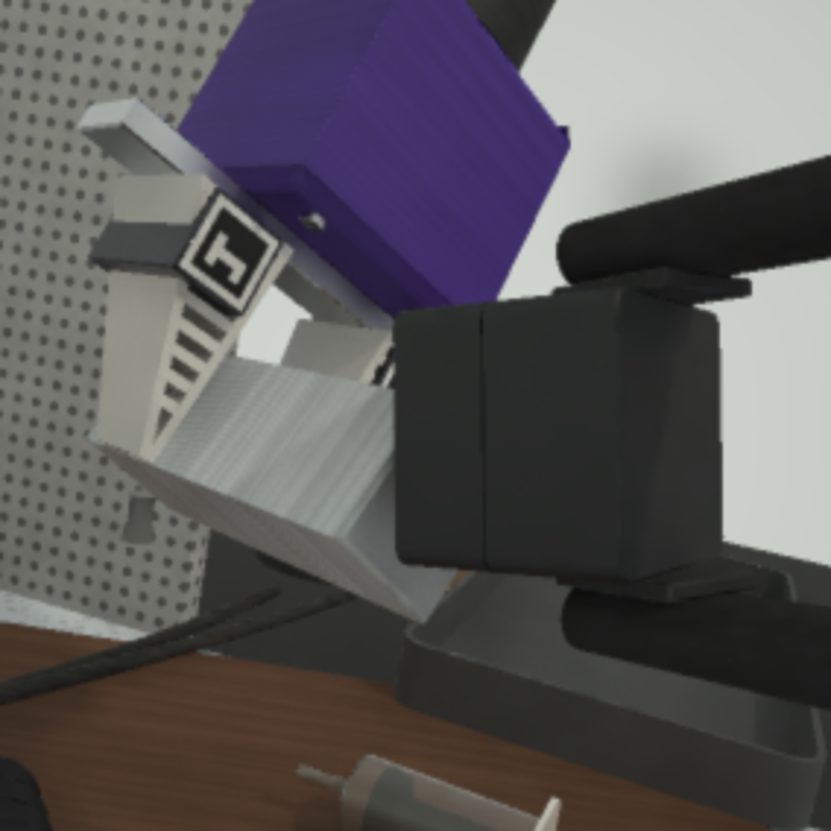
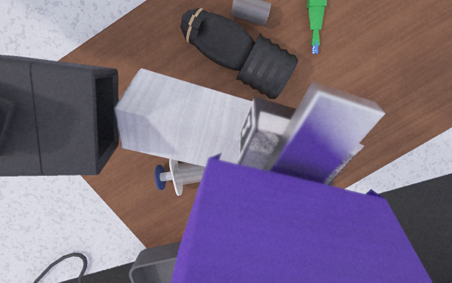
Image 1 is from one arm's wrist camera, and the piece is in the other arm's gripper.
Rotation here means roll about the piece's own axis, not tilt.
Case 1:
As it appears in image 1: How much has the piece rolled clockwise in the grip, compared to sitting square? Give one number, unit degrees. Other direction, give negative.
11
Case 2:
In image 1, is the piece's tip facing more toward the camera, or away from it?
Toward
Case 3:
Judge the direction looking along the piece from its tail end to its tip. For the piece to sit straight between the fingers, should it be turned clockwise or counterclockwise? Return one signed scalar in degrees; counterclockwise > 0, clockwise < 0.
-11
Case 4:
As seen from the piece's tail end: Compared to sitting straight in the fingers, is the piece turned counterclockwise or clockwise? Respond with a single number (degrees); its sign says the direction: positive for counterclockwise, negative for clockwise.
11
